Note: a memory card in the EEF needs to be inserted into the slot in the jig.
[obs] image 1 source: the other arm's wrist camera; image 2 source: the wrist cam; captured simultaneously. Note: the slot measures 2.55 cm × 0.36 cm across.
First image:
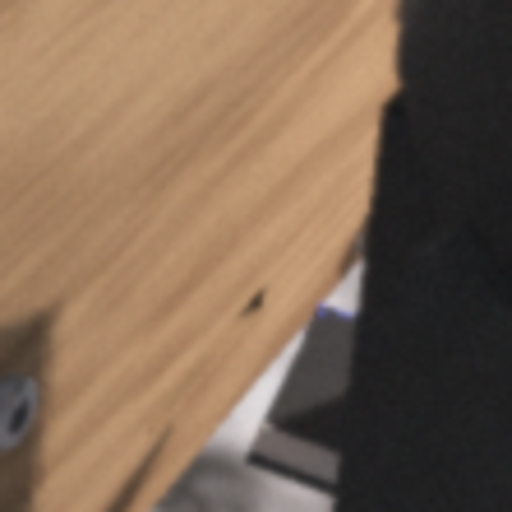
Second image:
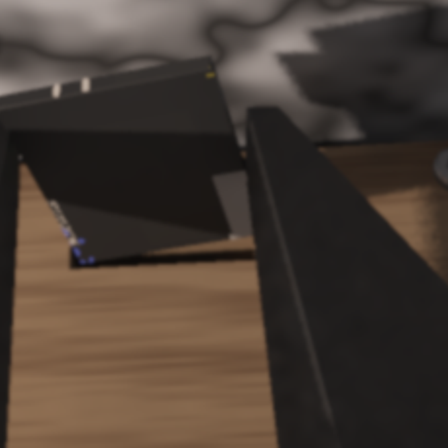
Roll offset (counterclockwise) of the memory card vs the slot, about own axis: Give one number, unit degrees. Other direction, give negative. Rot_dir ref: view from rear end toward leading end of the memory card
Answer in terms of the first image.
0.8

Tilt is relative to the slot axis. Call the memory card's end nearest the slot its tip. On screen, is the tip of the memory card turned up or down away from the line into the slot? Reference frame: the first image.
down

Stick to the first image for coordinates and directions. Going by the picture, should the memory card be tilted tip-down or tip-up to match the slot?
tip-up

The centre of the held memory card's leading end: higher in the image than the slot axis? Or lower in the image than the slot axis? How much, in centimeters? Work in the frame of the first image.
0.1 cm higher

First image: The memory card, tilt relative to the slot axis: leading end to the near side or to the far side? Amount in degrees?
11.1 degrees to the near side

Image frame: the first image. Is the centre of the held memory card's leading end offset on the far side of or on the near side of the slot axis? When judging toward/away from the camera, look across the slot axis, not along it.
near side

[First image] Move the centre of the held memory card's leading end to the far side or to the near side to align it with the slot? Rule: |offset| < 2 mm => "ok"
far side
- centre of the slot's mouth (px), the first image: (208, 358)
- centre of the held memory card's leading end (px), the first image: (282, 380)
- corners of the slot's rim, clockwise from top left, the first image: (266, 283), (262, 307), (147, 438), (150, 414)
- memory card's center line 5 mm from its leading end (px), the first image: (326, 397)
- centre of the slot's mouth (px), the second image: (161, 253)
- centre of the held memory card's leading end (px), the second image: (171, 242)
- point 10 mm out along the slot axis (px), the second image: (156, 217)
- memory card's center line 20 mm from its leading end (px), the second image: (130, 149)
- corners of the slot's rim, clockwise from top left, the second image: (69, 245), (253, 236), (256, 260), (69, 269)
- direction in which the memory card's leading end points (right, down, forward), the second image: [0.26, 0.66, 0.71]
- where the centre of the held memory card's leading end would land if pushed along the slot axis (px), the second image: (176, 276)
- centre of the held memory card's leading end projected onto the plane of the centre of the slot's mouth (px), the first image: (203, 343)

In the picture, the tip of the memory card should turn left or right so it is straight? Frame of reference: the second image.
left

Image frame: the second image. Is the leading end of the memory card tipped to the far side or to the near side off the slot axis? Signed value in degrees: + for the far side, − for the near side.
-6.3
